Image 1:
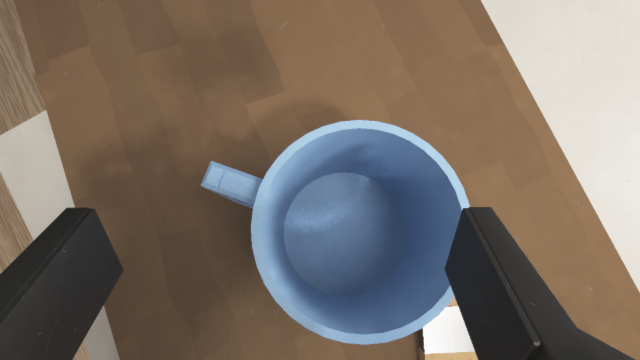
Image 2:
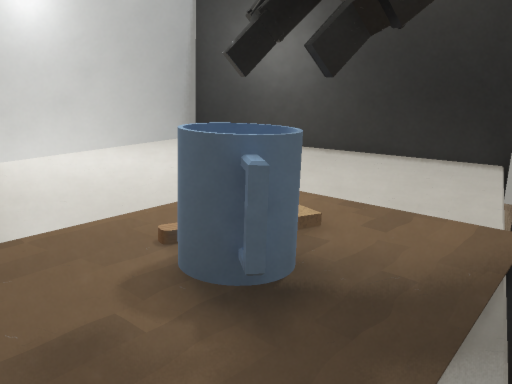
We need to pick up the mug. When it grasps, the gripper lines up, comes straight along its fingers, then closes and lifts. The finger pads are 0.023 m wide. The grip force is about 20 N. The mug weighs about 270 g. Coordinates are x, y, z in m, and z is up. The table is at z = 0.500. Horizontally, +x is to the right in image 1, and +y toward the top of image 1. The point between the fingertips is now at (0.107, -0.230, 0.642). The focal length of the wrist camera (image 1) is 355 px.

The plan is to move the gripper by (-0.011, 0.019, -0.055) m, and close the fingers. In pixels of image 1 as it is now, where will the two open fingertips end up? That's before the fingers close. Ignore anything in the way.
(163, 196) and (377, 195)

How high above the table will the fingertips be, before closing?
0.087 m

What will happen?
It's held firmly, and lifts cleanly.
